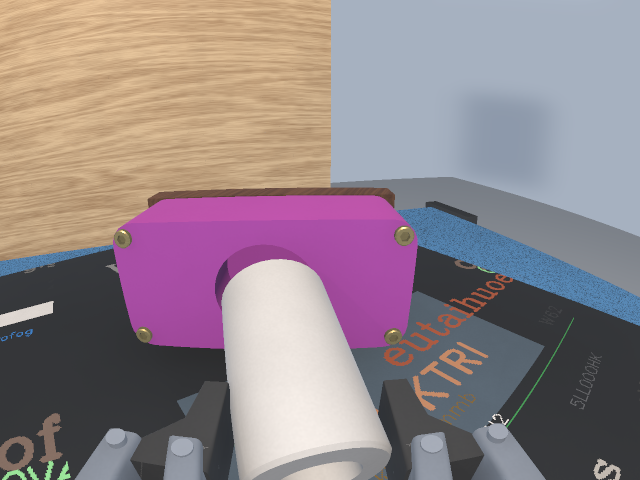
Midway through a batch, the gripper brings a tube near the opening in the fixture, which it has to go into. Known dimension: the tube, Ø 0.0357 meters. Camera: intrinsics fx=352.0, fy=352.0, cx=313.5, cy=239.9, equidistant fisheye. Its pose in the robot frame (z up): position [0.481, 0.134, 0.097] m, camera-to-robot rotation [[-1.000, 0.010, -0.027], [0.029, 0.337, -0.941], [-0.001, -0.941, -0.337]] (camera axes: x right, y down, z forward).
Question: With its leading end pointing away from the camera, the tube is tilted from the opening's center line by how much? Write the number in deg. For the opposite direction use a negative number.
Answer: -10
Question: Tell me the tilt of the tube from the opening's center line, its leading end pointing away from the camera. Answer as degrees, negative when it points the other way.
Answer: -10
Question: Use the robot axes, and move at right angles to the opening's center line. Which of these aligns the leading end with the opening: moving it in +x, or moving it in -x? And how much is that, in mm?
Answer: +x, 3 mm
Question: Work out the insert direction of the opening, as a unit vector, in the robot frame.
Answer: [0.00, -1.00, 0.00]
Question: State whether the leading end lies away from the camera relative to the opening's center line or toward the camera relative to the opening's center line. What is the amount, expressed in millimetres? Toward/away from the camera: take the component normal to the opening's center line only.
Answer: toward, 1 mm
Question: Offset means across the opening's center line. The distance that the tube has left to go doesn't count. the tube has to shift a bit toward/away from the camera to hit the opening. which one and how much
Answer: away, 1 mm
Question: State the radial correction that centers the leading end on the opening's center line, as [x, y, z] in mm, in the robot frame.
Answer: [3.3, 0.0, -0.3]
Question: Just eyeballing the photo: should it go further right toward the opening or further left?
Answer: It should go further left.
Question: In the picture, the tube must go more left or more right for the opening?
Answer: More left
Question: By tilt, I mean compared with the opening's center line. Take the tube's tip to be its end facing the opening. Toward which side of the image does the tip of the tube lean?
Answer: Left
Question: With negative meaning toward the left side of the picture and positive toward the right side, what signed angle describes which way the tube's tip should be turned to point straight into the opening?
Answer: +14°
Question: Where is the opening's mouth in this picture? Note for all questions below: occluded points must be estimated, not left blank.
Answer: [266, 293]
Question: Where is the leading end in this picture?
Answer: [273, 302]
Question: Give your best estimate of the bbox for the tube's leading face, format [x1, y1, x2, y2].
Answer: [221, 259, 324, 337]
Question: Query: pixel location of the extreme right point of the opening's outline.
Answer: [317, 302]
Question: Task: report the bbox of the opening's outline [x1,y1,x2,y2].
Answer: [214, 245, 318, 336]
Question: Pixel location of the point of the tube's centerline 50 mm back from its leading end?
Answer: [306, 433]
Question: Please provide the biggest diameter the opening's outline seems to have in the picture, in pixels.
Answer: 104 px
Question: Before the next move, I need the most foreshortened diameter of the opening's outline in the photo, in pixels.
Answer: 91 px
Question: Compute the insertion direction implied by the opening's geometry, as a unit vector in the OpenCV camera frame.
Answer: [-0.03, -0.34, 0.94]
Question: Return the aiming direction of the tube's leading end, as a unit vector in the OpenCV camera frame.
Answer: [-0.24, -0.53, 0.82]
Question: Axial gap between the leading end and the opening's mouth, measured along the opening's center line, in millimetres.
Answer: 6 mm
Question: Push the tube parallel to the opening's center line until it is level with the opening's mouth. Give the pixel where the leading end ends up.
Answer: [275, 293]
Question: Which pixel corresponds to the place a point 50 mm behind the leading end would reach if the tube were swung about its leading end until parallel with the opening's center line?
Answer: [258, 411]
